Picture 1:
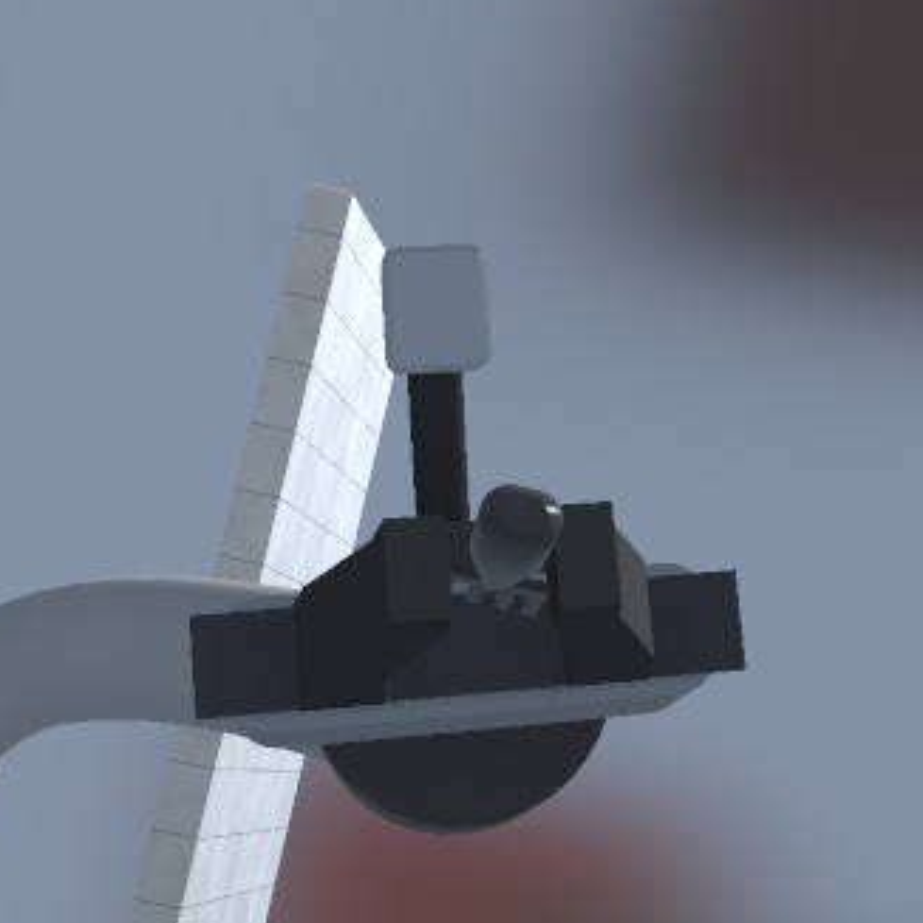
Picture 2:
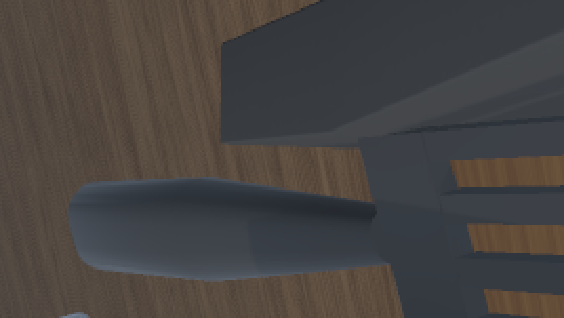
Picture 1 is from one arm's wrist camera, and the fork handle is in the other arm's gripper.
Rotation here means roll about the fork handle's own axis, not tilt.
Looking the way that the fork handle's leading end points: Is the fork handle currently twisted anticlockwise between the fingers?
yes
